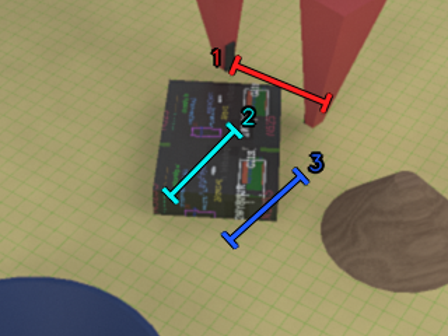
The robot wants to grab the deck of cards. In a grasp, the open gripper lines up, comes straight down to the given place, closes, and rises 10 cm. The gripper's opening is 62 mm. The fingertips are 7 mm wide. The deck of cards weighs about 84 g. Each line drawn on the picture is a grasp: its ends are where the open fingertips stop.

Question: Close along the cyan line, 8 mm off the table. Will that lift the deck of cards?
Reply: No
